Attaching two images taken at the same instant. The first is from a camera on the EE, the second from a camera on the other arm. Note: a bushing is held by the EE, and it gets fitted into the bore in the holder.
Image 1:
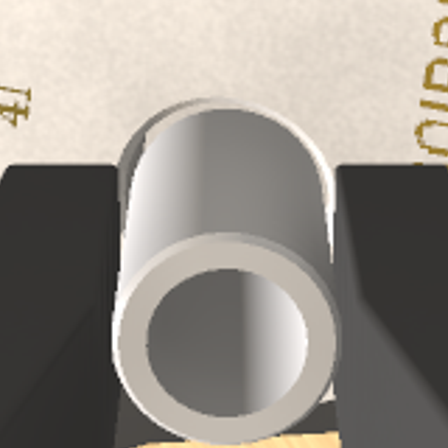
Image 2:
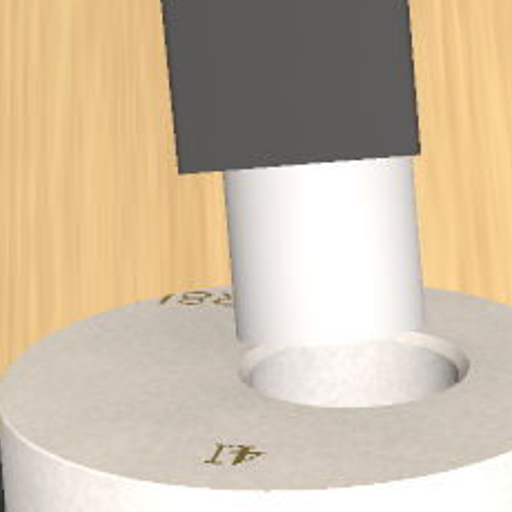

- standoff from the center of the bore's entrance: 3 mm

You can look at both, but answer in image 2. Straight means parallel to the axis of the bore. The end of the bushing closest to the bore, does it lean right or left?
It leans right.

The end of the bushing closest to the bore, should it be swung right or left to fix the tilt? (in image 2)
It should be swung left.
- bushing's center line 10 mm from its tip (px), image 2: (322, 223)
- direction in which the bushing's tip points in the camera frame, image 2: [0.08, 1.00, 0.03]
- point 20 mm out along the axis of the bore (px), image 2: (347, 156)
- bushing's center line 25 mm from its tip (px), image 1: (226, 328)
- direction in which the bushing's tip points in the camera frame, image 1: [0.00, -0.19, 0.98]
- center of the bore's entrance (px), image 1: (224, 203)
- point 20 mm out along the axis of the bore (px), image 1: (186, 312)
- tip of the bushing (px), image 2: (330, 328)

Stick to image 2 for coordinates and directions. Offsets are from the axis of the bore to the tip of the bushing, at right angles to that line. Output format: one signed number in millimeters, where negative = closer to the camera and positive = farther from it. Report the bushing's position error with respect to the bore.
1

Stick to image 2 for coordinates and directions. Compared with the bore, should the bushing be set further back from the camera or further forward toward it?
Further forward
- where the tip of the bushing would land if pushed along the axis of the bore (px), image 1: (232, 184)

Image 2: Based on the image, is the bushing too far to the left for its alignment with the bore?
Yes
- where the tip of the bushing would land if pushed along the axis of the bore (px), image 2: (331, 361)
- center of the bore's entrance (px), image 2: (353, 363)
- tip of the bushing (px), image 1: (226, 199)

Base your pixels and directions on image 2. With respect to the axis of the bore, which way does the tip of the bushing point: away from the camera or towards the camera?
towards

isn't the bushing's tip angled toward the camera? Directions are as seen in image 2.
yes
